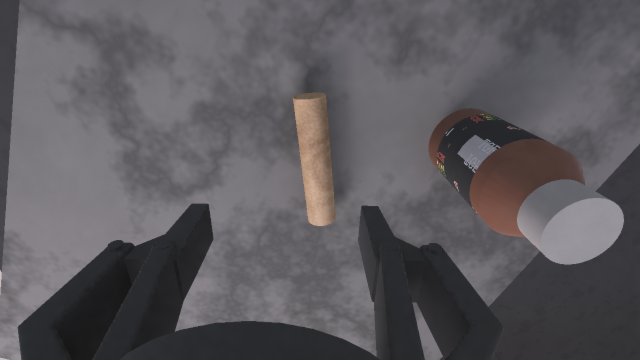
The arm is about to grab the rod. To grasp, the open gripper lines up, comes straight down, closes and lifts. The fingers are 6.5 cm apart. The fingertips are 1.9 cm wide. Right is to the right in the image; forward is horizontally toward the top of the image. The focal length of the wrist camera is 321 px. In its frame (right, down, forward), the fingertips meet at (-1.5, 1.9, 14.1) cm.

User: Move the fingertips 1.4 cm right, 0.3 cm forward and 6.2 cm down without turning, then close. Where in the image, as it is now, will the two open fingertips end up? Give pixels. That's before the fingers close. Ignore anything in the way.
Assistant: (263, 161) and (369, 163)

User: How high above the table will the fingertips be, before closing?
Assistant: 0.7 cm

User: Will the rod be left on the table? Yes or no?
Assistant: No

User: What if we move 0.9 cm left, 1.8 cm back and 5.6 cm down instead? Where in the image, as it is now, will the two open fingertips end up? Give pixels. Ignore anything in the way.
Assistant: (226, 197) and (331, 198)
